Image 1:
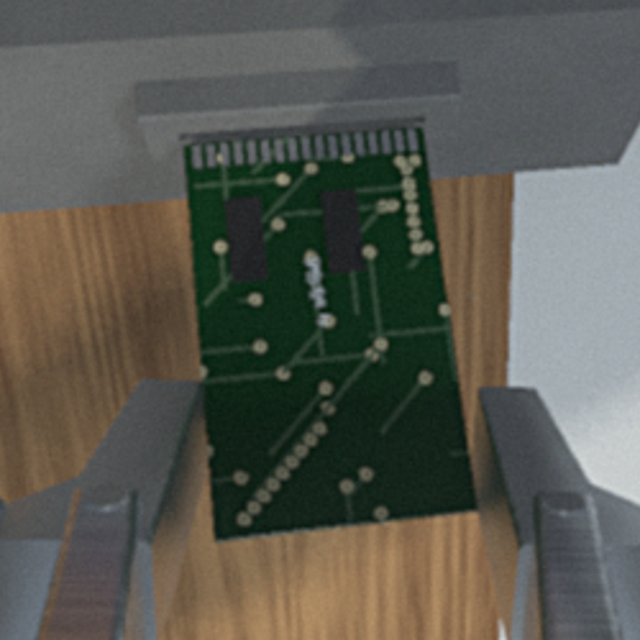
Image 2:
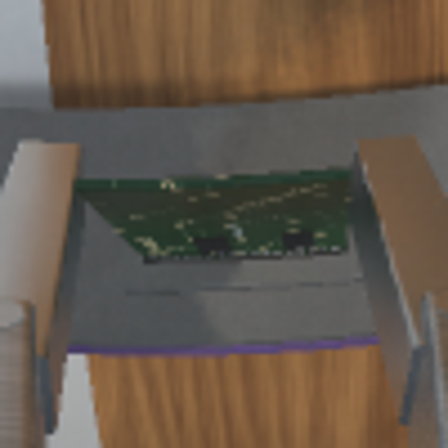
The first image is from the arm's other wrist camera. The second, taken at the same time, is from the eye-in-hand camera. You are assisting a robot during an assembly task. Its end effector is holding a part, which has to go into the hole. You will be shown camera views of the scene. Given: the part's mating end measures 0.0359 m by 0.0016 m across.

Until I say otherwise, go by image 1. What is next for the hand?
It's lined up and straight, so push it straight in.
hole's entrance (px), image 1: (303, 129)
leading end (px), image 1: (304, 137)
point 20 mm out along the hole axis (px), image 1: (317, 252)
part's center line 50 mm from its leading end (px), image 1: (340, 461)
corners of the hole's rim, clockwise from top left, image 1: (179, 134), (424, 117), (423, 124), (181, 142)
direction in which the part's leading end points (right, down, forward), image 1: [-0.13, -0.96, 0.26]
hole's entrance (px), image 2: (245, 253)
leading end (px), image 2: (244, 252)
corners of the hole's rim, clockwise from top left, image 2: (144, 250), (347, 240), (347, 252), (144, 261)
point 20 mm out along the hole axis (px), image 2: (236, 235)
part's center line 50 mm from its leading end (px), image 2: (218, 196)
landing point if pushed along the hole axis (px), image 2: (245, 253)
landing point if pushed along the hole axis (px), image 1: (303, 129)
